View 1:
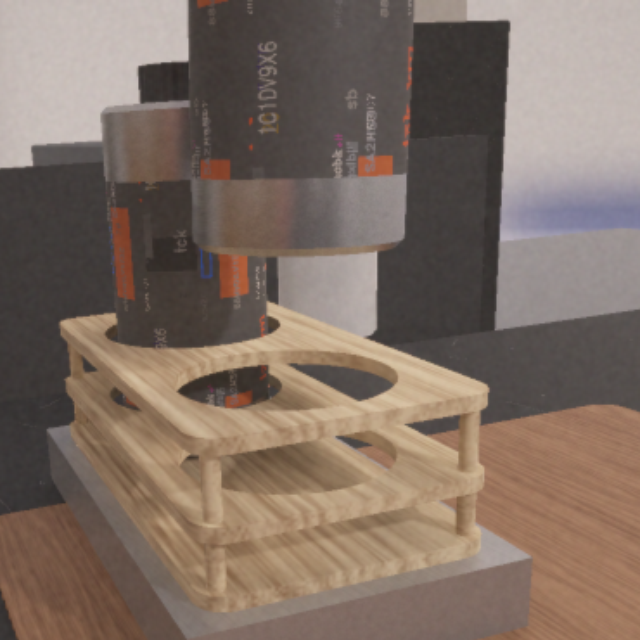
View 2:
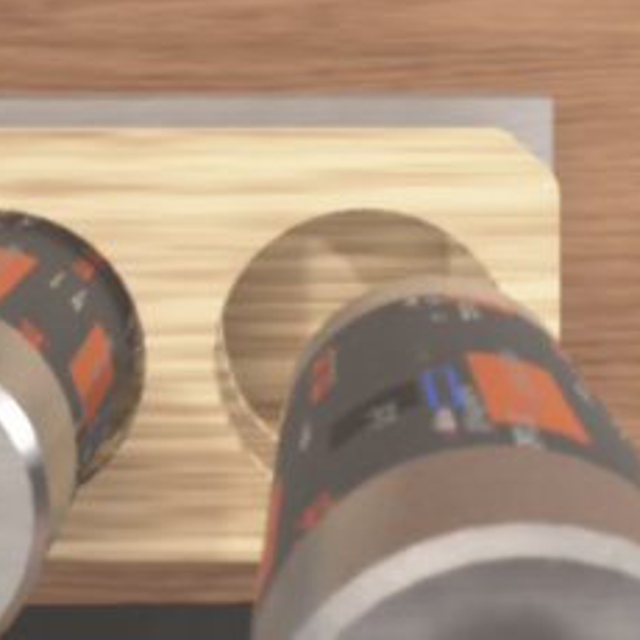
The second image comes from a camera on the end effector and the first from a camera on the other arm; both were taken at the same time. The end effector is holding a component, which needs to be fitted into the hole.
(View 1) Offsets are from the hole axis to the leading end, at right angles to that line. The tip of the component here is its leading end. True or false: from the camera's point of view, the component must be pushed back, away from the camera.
True

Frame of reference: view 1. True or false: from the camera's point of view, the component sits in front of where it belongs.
True

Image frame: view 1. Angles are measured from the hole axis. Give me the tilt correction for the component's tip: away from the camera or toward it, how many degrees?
Away from the camera, 2°

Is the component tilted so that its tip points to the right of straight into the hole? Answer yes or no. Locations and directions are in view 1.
no

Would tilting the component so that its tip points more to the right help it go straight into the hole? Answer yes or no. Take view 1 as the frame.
yes

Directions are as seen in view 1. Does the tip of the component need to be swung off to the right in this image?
Yes.

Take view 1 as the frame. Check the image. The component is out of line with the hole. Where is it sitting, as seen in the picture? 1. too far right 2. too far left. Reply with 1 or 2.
1
